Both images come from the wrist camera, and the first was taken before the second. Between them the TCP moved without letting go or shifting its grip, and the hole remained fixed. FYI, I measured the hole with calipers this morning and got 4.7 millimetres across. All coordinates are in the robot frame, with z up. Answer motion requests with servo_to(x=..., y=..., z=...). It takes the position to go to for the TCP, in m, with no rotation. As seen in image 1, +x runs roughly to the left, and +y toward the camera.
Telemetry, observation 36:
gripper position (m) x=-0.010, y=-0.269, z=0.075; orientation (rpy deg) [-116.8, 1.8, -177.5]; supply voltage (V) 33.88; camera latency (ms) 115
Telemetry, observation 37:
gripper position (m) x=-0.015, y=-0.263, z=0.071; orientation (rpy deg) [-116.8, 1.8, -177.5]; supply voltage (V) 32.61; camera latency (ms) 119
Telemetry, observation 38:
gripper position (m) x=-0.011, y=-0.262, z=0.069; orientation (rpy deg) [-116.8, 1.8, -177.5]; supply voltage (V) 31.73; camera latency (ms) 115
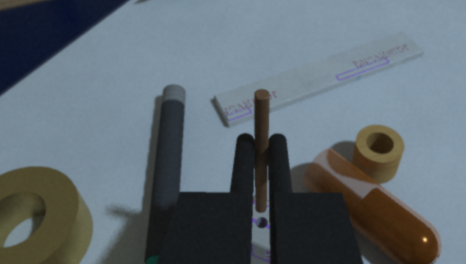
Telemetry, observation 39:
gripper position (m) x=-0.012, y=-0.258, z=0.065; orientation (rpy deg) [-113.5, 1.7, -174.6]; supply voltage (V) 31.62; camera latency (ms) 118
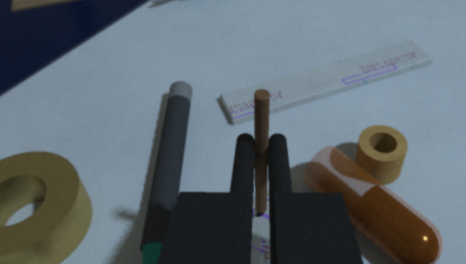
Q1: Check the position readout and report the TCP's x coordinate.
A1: -0.012 m

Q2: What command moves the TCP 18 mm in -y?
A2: servo_to(x=-0.012, y=-0.276, z=0.065)
